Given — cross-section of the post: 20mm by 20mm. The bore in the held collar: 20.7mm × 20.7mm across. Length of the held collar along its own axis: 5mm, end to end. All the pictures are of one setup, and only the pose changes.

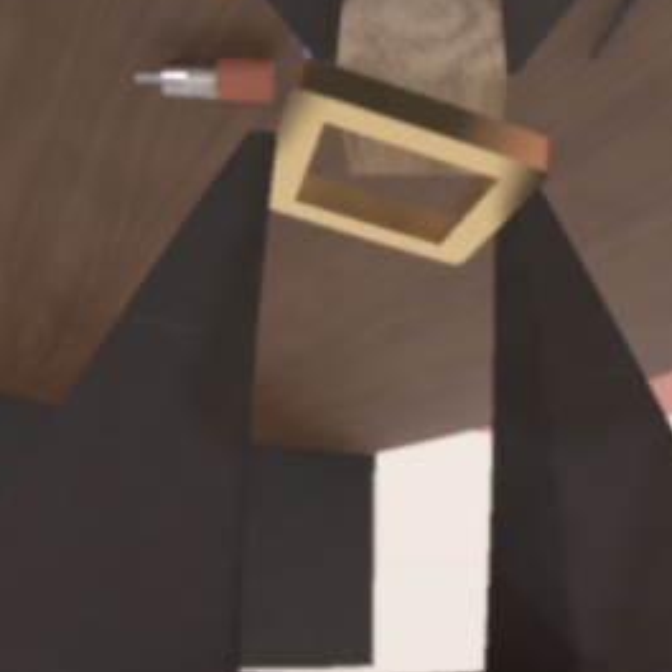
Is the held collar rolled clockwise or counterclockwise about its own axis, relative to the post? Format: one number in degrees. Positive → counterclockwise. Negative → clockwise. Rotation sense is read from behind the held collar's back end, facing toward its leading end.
-18.3

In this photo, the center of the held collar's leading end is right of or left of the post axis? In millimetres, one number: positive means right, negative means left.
-3.2

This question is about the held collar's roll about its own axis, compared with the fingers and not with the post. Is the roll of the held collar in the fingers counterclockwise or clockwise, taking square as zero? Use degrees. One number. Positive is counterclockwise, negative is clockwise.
0.2

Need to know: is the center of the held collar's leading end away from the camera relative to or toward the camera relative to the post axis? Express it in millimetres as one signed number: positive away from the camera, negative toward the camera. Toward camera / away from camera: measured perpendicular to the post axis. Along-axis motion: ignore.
0.4

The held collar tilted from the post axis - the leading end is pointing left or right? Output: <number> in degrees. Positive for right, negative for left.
9.8

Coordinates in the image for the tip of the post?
[421, 133]

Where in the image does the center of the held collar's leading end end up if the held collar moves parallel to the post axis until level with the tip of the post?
[396, 134]

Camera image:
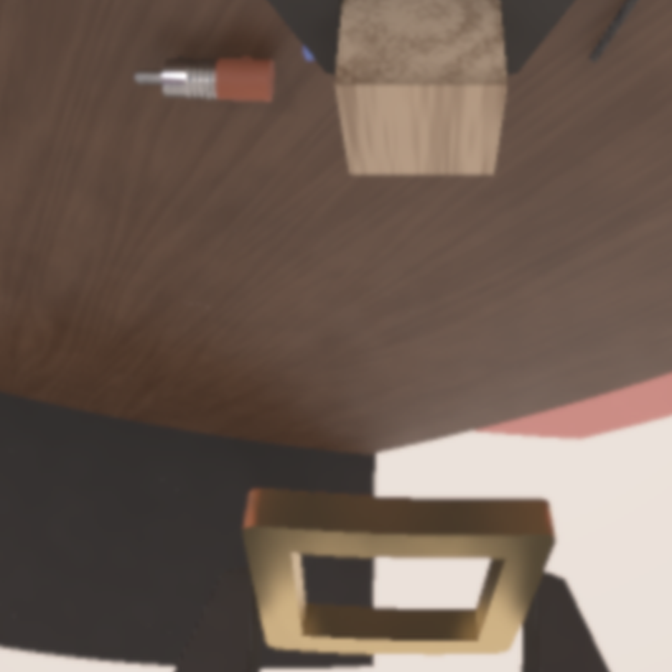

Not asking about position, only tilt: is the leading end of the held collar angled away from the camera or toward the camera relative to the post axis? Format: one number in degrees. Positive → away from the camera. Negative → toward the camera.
29.5

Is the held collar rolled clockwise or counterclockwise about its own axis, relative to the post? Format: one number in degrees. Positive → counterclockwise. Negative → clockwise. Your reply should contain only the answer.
-4.8

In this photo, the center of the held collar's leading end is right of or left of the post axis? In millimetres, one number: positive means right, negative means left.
-2.7

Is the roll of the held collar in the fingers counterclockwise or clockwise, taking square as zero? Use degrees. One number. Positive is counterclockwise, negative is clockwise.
-0.2

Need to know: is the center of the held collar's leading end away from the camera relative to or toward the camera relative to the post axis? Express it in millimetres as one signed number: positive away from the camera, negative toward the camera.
7.9

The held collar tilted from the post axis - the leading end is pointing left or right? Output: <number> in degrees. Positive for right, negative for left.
-0.8

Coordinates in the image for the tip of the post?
[421, 133]

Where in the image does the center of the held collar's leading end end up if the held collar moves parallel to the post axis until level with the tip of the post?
[400, 165]

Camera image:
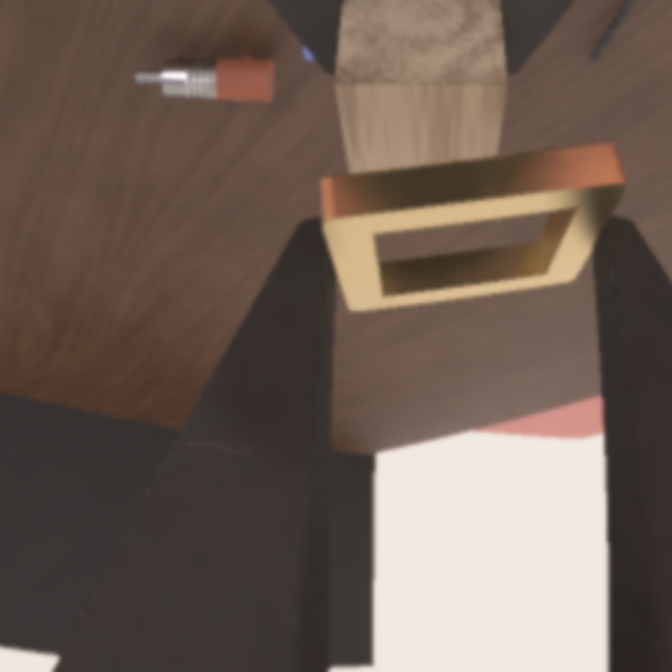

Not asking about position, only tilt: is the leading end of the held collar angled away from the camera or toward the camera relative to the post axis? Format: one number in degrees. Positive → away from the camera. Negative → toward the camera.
-4.2

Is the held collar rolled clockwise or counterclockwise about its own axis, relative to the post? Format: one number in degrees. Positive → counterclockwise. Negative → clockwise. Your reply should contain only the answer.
0.0

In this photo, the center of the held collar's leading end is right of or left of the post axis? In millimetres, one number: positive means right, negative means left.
5.0

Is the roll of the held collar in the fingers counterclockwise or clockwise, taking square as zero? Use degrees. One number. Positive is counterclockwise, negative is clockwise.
-0.3

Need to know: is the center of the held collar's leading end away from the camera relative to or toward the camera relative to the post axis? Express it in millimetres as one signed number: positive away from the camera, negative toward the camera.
-3.3

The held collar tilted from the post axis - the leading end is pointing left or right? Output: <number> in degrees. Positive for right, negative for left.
-7.9

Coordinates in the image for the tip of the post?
[421, 133]

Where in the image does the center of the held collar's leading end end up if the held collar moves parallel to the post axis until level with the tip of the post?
[460, 117]
